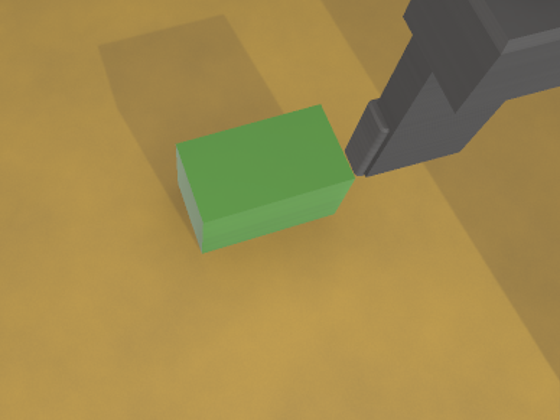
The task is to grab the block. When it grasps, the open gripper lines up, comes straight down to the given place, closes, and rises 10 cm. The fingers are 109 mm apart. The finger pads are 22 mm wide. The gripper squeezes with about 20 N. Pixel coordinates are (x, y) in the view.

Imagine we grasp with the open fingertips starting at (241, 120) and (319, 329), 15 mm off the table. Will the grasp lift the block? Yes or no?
Yes
